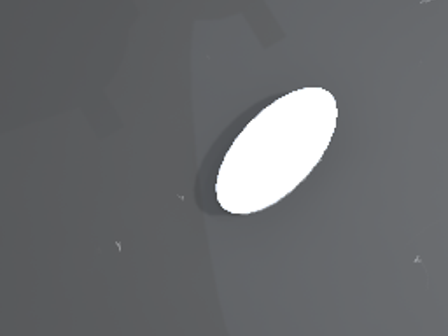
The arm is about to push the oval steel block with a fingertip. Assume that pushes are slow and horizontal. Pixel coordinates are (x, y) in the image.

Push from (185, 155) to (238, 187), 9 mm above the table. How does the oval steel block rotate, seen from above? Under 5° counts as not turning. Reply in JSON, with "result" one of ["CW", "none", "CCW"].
{"result": "CCW"}

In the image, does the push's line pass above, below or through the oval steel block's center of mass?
Below it

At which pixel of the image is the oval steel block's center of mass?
(277, 151)

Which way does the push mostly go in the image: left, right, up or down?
right
